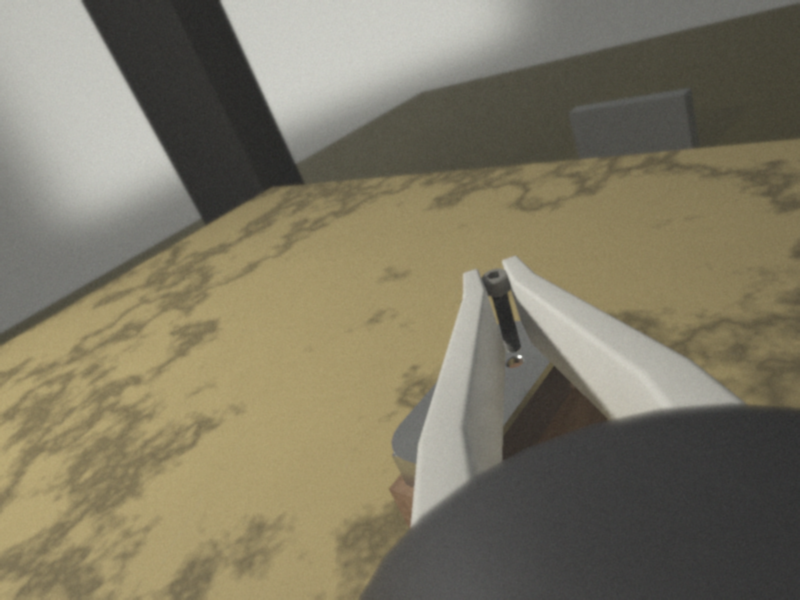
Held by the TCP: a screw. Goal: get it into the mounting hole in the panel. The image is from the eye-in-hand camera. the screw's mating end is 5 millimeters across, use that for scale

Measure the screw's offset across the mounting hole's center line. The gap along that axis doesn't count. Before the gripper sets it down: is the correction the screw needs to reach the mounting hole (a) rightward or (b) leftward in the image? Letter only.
b
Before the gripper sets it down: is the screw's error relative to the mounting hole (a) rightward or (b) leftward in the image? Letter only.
a
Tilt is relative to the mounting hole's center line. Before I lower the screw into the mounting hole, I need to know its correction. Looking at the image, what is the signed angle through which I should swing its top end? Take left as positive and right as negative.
3°
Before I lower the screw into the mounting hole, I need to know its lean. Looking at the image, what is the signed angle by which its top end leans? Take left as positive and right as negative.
-3°
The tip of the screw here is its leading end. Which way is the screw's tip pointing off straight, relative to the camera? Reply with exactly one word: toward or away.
away
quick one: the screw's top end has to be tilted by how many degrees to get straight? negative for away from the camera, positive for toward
-4°
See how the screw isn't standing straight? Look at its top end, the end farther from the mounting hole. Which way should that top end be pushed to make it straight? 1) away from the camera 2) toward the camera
1
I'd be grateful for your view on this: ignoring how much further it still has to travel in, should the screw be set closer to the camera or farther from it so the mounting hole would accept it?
farther
